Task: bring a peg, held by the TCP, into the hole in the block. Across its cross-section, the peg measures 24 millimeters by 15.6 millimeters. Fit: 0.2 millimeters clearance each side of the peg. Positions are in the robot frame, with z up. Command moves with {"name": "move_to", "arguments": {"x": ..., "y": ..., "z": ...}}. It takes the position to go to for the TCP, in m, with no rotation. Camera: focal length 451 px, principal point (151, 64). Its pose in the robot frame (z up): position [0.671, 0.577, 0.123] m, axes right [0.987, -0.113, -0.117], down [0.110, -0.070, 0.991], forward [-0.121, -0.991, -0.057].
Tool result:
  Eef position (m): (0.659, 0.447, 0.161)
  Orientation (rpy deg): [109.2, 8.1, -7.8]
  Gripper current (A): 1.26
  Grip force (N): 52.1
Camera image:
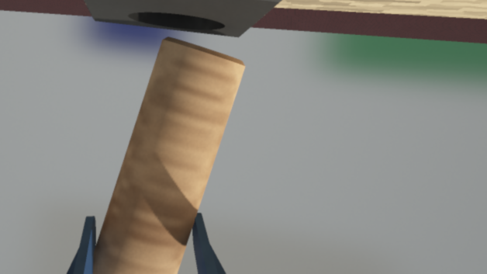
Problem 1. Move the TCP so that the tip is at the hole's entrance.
{"name": "move_to", "arguments": {"x": 0.651, "y": 0.457, "z": 0.156}}
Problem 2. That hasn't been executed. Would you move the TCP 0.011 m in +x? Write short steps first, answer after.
Now at (0.659, 0.447, 0.161)
Move by (0.011, 0.000, 0.000)
x: 0.659 + 0.011 = 0.670
y: 0.447 + 0.000 = 0.447
z: 0.161 + 0.000 = 0.161
Answer: {"name": "move_to", "arguments": {"x": 0.670, "y": 0.447, "z": 0.161}}
